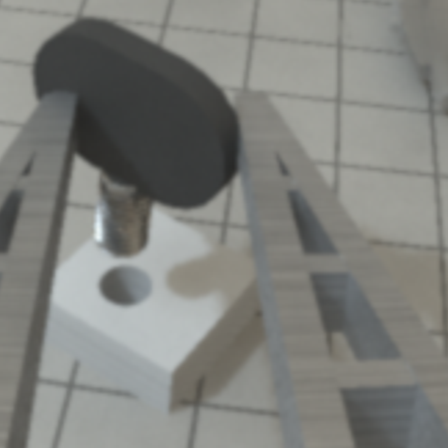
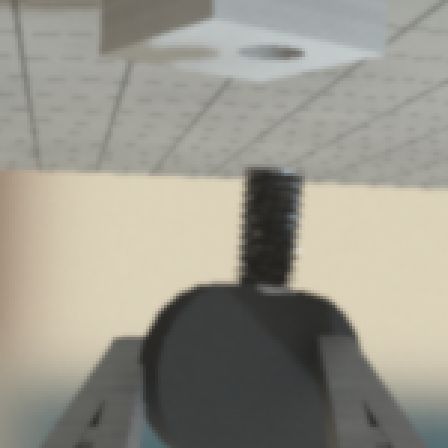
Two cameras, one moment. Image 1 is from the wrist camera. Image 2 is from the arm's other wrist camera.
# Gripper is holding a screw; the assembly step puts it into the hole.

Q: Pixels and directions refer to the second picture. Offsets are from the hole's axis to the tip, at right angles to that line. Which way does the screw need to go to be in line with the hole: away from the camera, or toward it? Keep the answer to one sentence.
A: It needs to go away from the camera.
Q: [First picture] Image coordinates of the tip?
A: (121, 239)
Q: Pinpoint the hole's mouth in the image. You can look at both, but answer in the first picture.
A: (125, 285)
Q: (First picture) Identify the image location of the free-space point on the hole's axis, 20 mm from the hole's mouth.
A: (127, 196)
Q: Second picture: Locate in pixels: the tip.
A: (275, 170)
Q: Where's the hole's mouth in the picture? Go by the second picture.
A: (271, 52)
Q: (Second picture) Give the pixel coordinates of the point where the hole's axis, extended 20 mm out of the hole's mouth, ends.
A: (266, 210)
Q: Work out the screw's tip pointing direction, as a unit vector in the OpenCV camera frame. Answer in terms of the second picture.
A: [0.09, -0.99, 0.05]
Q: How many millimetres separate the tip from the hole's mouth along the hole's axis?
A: 15 mm
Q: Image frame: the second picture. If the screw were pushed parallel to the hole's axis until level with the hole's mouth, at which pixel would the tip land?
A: (278, 45)
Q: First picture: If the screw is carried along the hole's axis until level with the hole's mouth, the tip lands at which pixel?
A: (120, 306)
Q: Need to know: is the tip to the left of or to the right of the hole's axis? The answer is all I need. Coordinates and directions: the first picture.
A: left
